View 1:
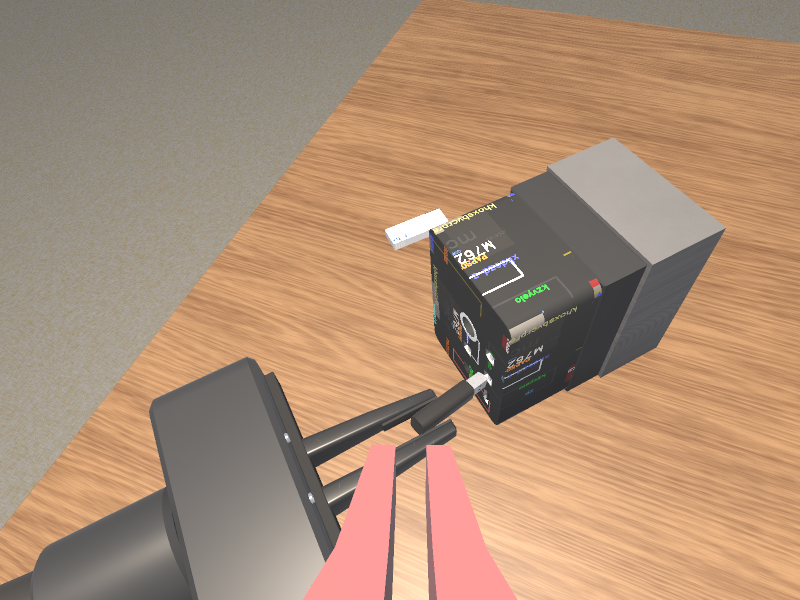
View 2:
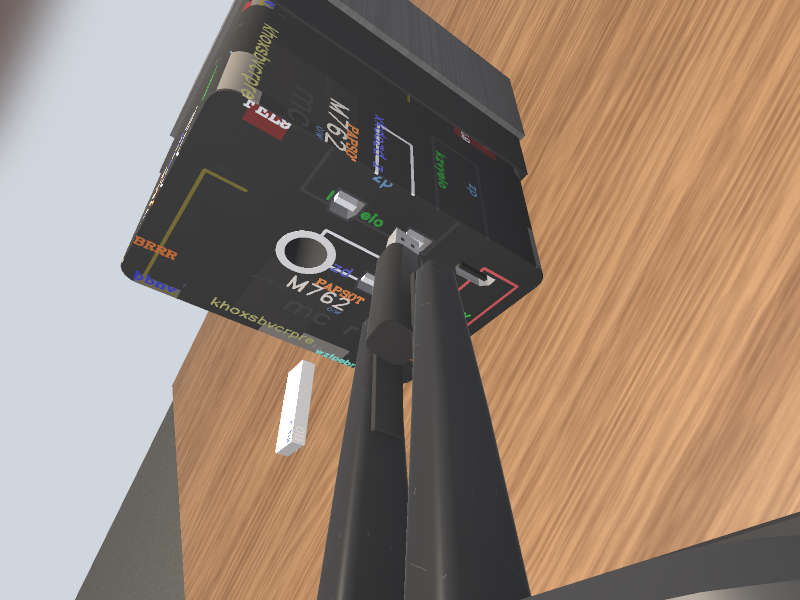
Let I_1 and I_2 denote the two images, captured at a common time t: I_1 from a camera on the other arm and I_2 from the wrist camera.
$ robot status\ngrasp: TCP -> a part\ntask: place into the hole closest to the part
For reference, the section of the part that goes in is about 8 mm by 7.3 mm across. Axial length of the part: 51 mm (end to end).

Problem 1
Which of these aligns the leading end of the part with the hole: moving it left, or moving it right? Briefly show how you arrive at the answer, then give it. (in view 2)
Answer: Tip at (400, 243), hole at (413, 242)
Gap along the axis ≈ 4.9 mm
Pushed straight in, it lands at (400, 232)
Its miss has a component of 12.5 px left
Scale that way ≈ 3.29 px/mm
Offset = 12.5 / 3.29 = 3.8 mm
Answer: right
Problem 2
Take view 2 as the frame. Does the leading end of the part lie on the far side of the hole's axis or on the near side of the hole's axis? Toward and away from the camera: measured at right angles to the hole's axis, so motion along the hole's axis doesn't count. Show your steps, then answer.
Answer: View 2: tip at (400, 243), hole at (413, 242)
View 1: tip at (482, 378), hole at (487, 377)
Let g be the gap along the axis, d the offset away from view 2's camera, and s the offset to the right in view 2
s ≈ -3.8 mm
In view 2 it looks 0.1 mm out along the axis: 0.68 g + 0.73 d + 0.01 s = 0.1
In view 1 it looks 3.1 mm out along the axis: 0.96 g + 0.25 d + 0.14 s = 3.1
Solving: g = 4.9 mm, d = -4.4 mm
Answer: near side
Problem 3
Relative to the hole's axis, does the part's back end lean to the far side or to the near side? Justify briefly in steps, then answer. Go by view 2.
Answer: Tip at (400, 243)
50 mm back along its center line: (394, 340)
If it were straight, that would be at (402, 388)
The difference has a component of 39.2 px to the near side
At about 2.52 px/mm, that's 39.2 / 2.52 = 15.6 mm
Its back end leans asin(15.6 / 50) = 18° that way, so its tip points to the far side
Answer: near side
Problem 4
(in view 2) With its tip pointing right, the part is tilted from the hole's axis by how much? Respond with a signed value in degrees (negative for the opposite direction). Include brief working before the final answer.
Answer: Tip at (400, 243)
50 mm back along its center line: (394, 340)
If it were straight, that would be at (402, 388)
The difference has a component of 6.5 px left
At about 4.38 px/mm, that's 6.5 / 4.38 = 1.5 mm
Its back end leans asin(1.5 / 50) = 2° that way, so its tip points right
Answer: 2
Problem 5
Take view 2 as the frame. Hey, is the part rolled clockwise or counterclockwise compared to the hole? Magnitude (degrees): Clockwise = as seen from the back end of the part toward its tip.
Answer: counterclockwise, 1°
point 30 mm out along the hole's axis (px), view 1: (443, 400)
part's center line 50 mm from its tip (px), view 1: (418, 425)
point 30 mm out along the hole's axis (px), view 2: (416, 318)
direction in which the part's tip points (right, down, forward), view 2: [0.03, -0.51, 0.86]
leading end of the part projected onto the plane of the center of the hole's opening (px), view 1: (489, 374)
